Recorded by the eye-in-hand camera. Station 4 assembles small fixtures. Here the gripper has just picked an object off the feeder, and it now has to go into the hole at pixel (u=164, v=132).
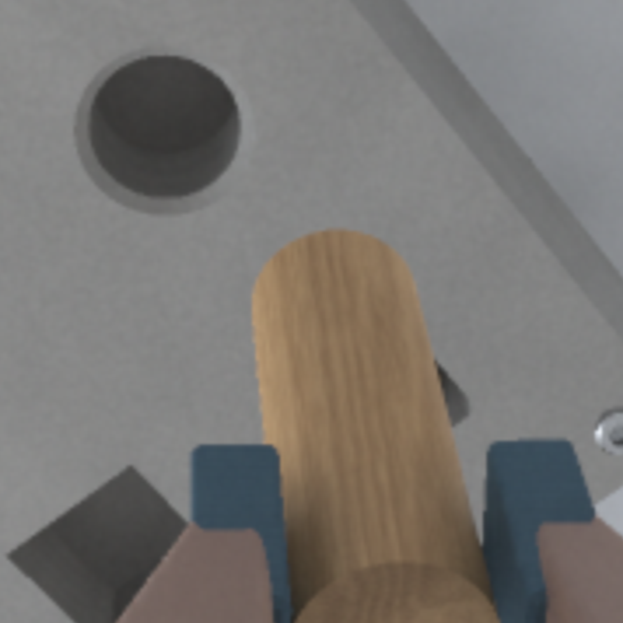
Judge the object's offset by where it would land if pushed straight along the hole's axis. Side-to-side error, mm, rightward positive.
12.8 mm
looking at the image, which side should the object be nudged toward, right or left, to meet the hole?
left
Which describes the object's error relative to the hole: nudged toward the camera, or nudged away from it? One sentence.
It's nudged away from the camera.
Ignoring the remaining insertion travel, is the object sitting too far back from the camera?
Yes.
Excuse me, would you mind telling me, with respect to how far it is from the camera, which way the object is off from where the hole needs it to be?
Too far from the camera
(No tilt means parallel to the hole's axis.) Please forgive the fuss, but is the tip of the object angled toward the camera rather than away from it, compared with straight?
Yes
